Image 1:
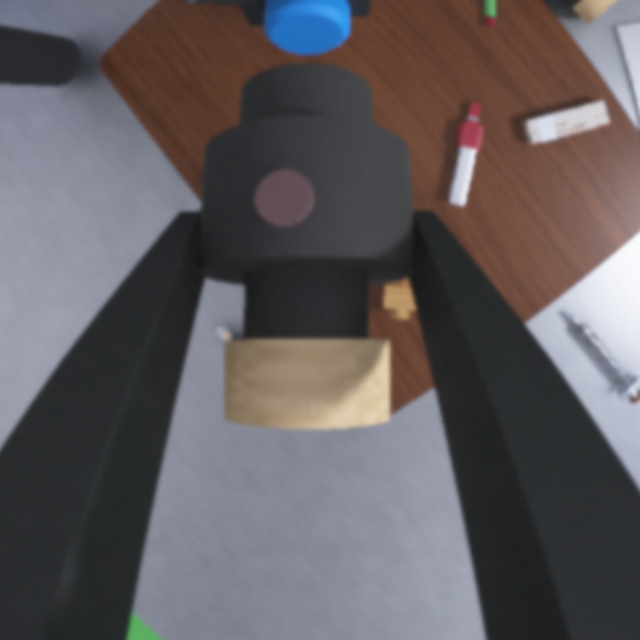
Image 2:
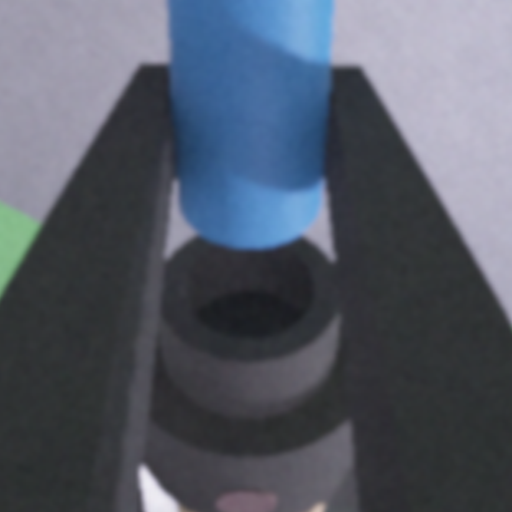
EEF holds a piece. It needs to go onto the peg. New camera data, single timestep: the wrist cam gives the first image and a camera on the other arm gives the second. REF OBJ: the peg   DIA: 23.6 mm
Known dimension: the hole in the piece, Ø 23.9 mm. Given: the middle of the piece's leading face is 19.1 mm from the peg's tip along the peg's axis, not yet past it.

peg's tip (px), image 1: x=307, y=35
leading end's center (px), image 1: x=306, y=94
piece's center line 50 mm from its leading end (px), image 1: x=306, y=288
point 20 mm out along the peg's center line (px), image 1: x=306, y=97
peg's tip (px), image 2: x=249, y=206
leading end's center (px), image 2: x=248, y=286
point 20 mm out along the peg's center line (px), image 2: x=249, y=290
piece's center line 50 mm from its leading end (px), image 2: x=249, y=431
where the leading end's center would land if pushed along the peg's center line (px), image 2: x=249, y=207
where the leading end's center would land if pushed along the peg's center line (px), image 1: x=306, y=35
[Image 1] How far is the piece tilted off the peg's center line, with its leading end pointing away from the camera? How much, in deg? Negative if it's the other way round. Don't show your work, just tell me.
-2
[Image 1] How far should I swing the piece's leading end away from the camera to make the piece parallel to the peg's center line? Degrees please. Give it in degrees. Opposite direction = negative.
2
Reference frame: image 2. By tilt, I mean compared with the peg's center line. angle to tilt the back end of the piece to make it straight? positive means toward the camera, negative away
+2°
